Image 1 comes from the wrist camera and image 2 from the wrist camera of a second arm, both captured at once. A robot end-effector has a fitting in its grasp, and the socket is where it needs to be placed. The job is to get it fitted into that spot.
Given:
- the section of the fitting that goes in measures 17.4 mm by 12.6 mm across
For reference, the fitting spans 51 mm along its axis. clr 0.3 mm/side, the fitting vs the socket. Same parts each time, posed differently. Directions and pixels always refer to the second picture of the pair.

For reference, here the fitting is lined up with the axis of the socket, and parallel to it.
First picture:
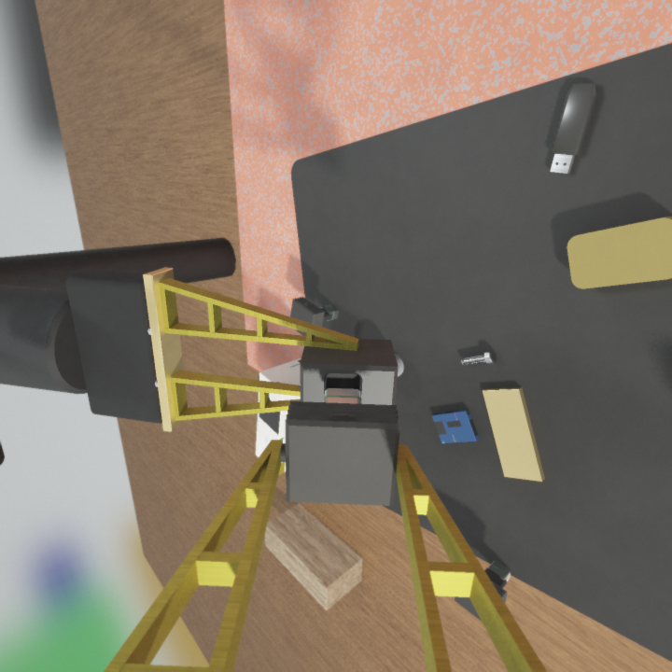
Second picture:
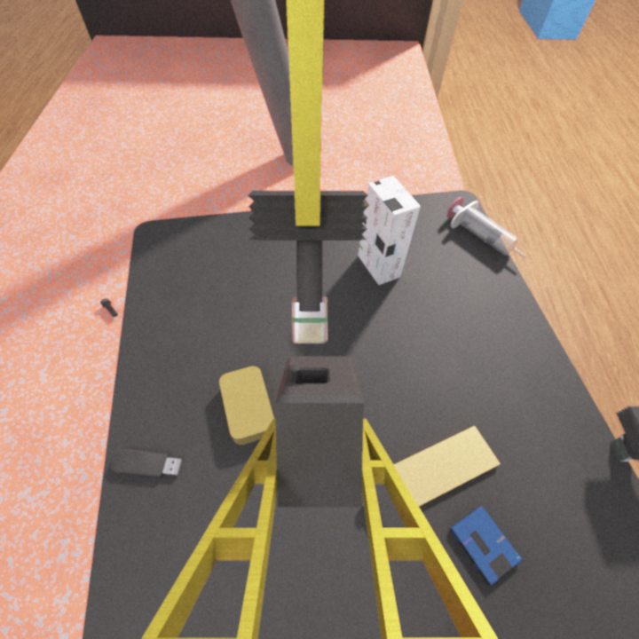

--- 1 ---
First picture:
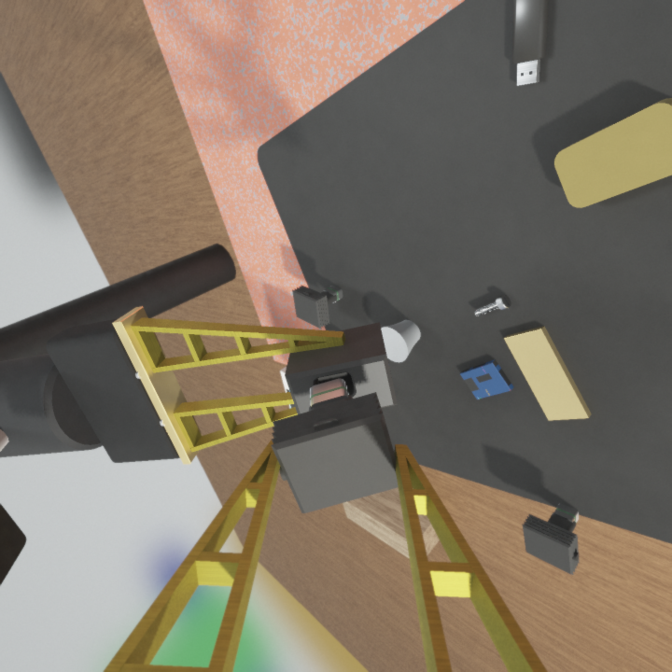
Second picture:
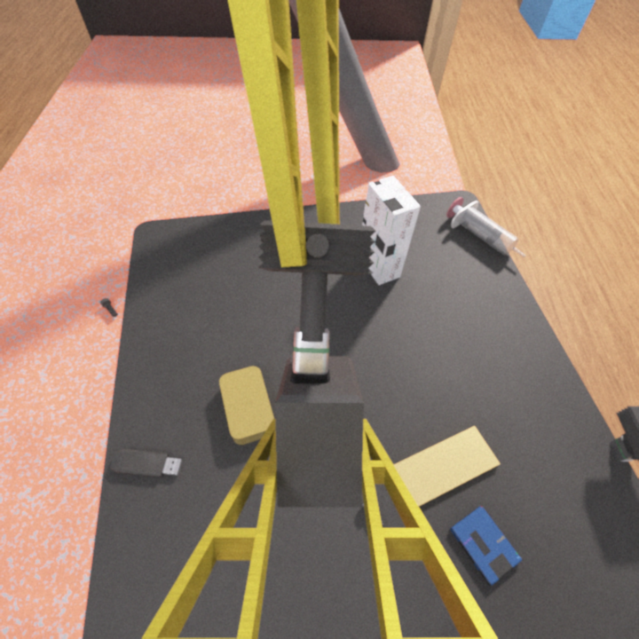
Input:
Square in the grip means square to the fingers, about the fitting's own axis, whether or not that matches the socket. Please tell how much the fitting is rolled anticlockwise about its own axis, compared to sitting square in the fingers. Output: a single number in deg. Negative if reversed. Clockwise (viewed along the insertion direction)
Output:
17.0
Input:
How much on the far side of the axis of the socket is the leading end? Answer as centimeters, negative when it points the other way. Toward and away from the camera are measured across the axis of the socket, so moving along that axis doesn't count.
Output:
-0.26
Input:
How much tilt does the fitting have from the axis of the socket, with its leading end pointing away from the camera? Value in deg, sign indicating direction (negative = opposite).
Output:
-5.5
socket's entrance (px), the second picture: (310, 375)
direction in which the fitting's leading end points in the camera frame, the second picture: [-0.05, 0.99, 0.09]

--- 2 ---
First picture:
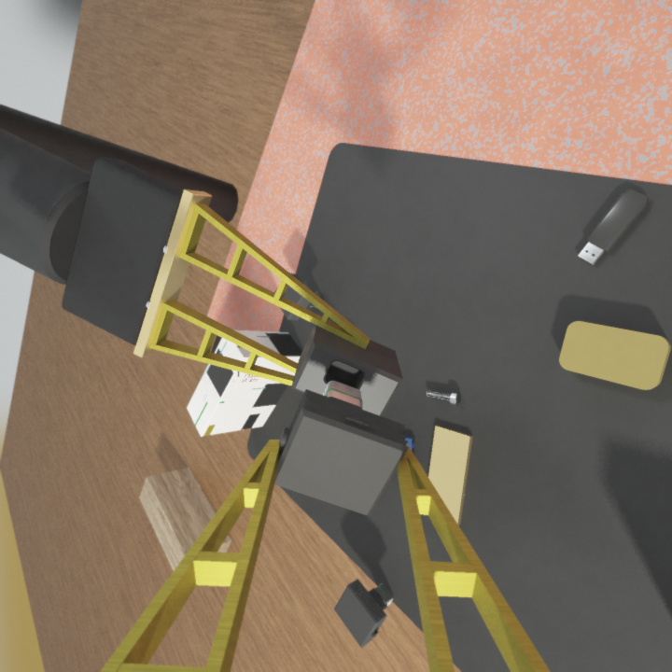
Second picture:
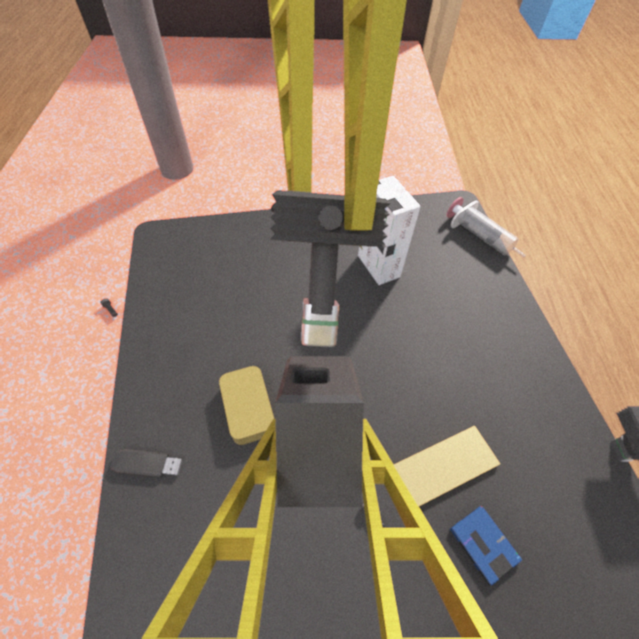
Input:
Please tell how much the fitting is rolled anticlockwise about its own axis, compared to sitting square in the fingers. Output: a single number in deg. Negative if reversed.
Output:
-20.0
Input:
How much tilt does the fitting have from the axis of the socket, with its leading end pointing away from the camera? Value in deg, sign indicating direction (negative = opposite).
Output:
-0.3
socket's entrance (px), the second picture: (310, 375)
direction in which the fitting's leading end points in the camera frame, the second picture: [-0.07, 0.98, 0.18]

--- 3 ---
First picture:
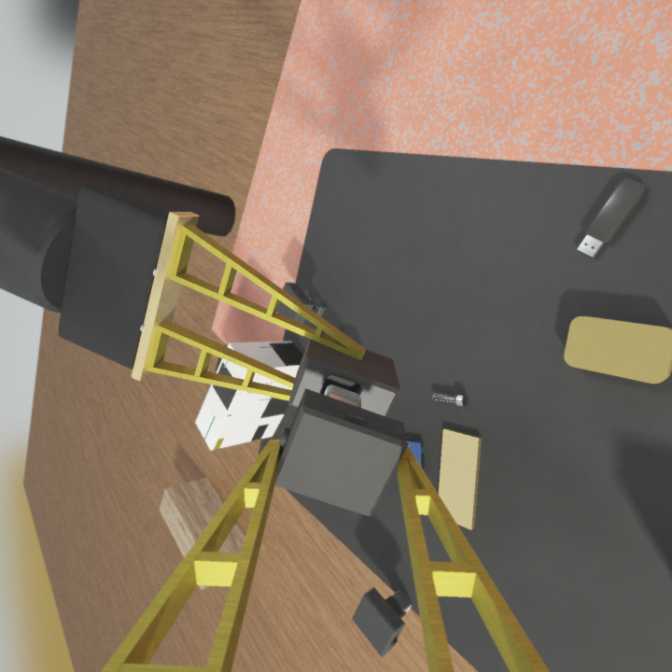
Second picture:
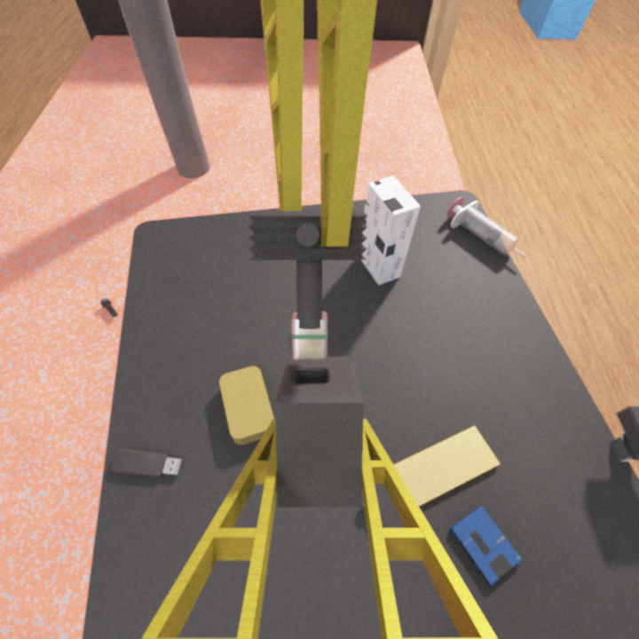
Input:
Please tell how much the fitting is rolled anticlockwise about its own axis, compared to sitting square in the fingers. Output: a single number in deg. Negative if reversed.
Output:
-19.2
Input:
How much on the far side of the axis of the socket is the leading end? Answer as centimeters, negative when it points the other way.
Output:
0.01
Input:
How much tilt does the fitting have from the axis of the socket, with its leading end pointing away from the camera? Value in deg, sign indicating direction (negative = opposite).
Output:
0.2
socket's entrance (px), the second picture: (310, 375)
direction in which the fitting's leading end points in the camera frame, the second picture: [0.00, 0.98, 0.19]
